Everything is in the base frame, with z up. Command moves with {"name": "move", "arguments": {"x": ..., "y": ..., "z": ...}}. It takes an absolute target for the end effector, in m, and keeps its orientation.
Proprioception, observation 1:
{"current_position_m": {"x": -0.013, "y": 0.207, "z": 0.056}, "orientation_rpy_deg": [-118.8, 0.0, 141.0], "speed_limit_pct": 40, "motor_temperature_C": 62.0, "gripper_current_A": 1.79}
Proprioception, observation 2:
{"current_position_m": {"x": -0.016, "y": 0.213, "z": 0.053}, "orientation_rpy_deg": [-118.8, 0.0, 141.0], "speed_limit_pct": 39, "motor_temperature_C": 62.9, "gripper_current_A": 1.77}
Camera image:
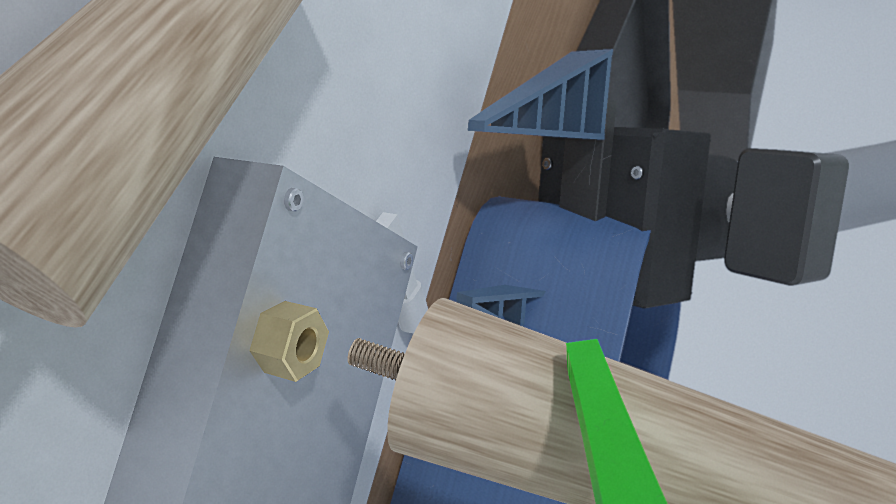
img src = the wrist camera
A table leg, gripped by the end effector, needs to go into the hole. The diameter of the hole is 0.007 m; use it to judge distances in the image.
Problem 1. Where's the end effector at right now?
{"x": -0.016, "y": 0.213, "z": 0.053}
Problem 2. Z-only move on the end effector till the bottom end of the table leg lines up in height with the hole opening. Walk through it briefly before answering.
Now at {"x": -0.016, "y": 0.213, "z": 0.053}
Move by {"x": 0.000, "y": 0.000, "z": -0.011}
x: -0.016 + 0.000 = -0.016
y: 0.213 + 0.000 = 0.213
z: 0.053 - 0.011 = 0.042
Final answer: {"name": "move", "arguments": {"x": -0.016, "y": 0.213, "z": 0.042}}
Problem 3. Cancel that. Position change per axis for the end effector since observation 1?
{"x": -0.003, "y": 0.006, "z": -0.003}
